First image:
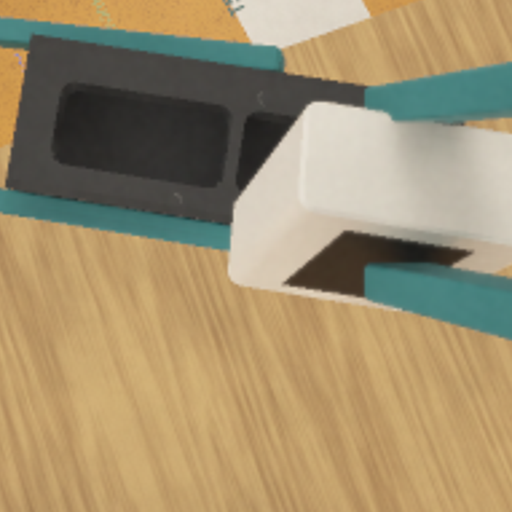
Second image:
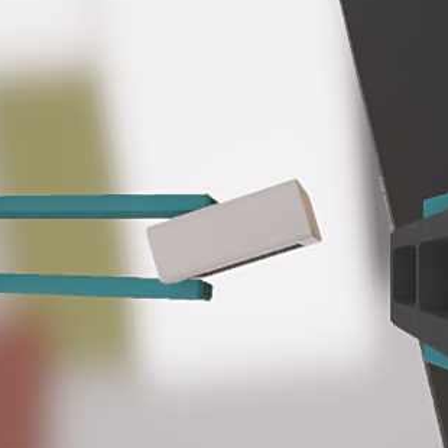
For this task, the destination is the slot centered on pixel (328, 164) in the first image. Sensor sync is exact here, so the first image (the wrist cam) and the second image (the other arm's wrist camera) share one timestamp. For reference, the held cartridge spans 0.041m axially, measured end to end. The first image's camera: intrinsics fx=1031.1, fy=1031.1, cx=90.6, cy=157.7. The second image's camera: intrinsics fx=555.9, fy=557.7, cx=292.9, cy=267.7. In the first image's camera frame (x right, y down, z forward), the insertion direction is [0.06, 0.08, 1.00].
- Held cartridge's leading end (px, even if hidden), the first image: (327, 254)
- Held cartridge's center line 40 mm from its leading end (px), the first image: (424, 175)
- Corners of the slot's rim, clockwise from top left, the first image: (246, 109), (423, 136), (410, 221), (233, 192)
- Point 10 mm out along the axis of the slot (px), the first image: (337, 160)
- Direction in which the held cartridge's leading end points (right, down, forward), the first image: [-0.10, 0.34, 0.93]
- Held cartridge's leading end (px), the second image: (311, 212)
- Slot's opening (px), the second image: (403, 275)
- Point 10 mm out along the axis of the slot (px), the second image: (367, 275)
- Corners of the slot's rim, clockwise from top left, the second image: (393, 247), (416, 243), (416, 308), (393, 300)
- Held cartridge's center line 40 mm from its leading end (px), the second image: (176, 255)
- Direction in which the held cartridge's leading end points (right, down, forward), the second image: [0.95, -0.29, -0.12]
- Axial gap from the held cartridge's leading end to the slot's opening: 25.5 mm
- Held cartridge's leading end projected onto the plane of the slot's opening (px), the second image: (404, 212)
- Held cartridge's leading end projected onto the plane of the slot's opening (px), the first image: (304, 252)

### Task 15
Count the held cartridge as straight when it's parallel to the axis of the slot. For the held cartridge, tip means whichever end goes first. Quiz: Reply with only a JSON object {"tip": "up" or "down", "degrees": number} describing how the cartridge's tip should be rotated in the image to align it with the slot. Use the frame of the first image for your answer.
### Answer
{"tip": "up", "degrees": 16}

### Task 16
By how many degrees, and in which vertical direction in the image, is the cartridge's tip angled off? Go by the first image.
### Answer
16° down

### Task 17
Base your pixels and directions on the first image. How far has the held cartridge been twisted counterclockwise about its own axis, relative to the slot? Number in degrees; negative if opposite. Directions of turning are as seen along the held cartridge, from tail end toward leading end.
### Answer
+1

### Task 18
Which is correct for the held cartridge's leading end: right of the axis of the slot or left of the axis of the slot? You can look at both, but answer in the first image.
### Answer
Left

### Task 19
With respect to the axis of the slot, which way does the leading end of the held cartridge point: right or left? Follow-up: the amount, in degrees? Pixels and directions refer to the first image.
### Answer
Left, 9 deg

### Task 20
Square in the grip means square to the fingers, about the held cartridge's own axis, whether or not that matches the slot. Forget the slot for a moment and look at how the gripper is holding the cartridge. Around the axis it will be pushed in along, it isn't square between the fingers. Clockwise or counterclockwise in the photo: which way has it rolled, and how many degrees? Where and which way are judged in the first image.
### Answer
clockwise, 10 degrees

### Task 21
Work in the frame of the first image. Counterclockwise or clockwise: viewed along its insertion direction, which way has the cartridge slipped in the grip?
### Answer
It has slipped clockwise in the grip.

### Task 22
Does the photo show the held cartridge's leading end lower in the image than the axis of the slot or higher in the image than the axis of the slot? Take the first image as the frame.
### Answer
Lower

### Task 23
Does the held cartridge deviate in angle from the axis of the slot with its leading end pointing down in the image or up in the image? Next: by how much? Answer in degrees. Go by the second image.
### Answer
Up, 17 deg

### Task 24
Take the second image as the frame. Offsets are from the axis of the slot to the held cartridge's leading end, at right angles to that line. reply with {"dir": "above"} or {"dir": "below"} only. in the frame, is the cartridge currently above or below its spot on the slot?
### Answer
{"dir": "above"}

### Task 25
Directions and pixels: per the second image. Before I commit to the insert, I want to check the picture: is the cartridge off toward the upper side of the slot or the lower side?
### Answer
It's off toward the upper side in the picture.
